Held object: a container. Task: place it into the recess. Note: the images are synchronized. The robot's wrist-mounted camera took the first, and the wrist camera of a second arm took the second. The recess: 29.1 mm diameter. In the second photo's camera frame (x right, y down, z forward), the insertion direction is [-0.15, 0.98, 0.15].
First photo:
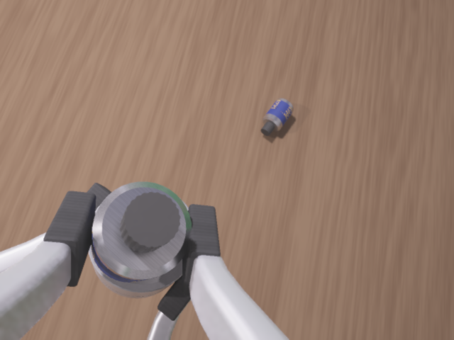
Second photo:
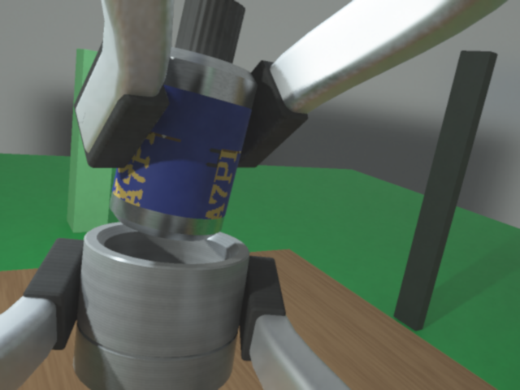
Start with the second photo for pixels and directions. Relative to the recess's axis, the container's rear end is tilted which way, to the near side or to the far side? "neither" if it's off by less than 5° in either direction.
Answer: neither
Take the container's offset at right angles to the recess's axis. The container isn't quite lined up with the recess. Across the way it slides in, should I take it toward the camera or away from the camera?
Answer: away
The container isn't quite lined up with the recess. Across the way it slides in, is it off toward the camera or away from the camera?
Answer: toward
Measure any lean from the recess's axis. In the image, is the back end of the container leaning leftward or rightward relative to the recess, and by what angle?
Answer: Rightward, 6°
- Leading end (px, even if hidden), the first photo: [130, 244]
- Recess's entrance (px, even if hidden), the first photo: [144, 235]
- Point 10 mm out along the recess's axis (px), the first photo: [146, 229]
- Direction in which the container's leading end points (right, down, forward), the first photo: [-0.33, 0.28, 0.90]
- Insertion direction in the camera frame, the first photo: [-0.25, 0.36, 0.90]
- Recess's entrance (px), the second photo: [170, 240]
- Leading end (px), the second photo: [165, 224]
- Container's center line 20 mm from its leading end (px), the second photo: [185, 135]
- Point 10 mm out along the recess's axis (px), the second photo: [175, 199]
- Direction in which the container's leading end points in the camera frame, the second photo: [-0.25, 0.96, 0.15]
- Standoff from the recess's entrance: 5 mm
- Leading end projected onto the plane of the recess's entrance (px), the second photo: [162, 247]
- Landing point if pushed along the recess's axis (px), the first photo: [129, 247]
